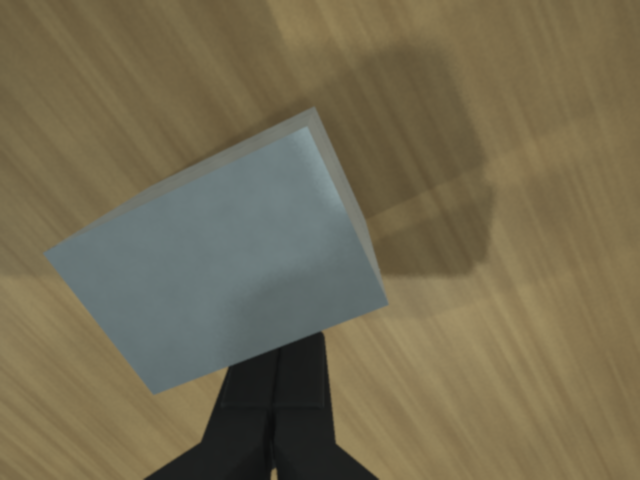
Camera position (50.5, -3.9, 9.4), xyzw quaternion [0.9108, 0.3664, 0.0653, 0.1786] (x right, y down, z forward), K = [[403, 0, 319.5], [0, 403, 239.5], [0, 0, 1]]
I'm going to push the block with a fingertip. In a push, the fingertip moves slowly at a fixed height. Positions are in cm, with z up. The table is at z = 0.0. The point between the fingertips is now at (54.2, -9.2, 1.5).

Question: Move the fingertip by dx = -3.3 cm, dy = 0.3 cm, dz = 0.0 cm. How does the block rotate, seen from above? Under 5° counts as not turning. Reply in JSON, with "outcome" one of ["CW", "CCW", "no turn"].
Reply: {"outcome": "CW"}

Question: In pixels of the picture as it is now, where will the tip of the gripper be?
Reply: (182, 268)

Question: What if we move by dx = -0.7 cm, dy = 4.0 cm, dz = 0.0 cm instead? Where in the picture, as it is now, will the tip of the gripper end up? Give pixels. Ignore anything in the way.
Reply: (386, 232)

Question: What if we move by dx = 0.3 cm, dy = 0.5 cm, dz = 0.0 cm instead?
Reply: (305, 356)

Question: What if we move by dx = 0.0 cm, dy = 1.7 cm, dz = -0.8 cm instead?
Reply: (332, 301)
